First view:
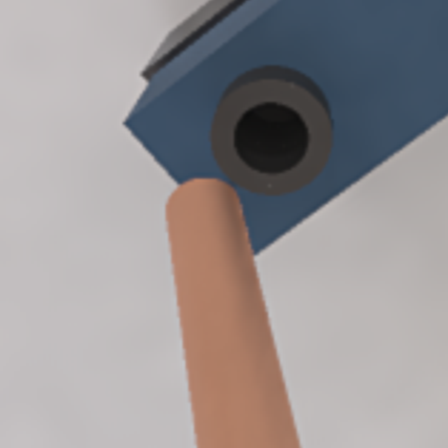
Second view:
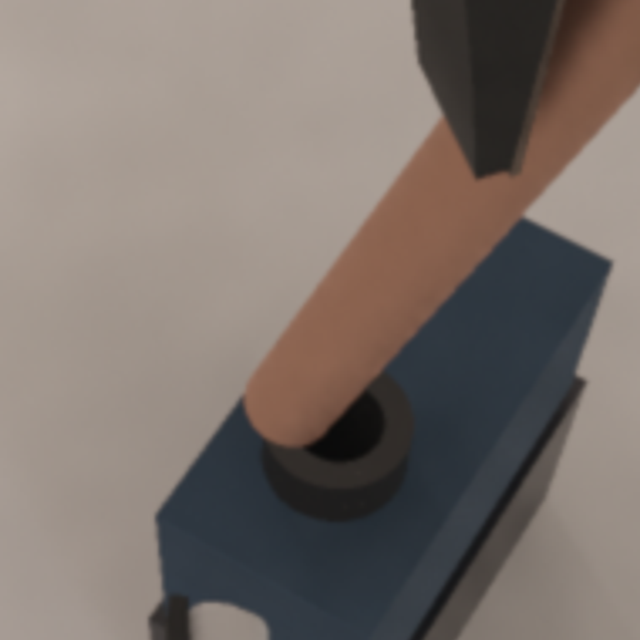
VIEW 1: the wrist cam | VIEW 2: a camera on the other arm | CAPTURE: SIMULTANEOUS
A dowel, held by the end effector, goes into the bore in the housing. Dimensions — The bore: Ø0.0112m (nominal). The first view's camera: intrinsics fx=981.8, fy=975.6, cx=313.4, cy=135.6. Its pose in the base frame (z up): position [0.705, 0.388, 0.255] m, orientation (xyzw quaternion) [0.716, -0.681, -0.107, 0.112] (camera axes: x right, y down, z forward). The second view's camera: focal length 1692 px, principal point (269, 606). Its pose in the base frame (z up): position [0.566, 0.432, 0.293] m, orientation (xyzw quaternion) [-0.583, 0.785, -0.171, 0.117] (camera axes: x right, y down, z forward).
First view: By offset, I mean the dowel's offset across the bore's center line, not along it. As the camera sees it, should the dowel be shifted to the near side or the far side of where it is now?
the near side
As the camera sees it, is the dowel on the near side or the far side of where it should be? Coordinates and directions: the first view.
the far side
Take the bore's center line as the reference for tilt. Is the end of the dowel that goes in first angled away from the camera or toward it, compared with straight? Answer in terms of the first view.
toward
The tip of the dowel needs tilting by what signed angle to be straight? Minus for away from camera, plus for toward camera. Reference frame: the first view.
-10.7°
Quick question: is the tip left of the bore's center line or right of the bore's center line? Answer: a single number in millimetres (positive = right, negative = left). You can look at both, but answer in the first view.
-7.3
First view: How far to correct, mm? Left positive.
-7.3 mm
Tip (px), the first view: (202, 209)
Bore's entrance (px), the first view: (271, 138)
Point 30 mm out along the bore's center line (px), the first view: (260, 216)
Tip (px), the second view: (288, 403)
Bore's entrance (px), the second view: (338, 421)
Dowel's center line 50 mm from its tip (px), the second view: (471, 180)
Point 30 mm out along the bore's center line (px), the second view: (354, 273)
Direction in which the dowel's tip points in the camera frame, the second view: [-0.29, 0.25, 0.93]
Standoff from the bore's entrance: 16.3 mm
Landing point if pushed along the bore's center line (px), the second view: (284, 474)
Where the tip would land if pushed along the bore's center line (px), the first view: (214, 168)
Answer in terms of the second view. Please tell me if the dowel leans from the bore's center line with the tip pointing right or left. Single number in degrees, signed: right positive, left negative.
-16.3
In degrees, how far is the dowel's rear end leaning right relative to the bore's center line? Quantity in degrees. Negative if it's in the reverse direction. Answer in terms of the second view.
16.3
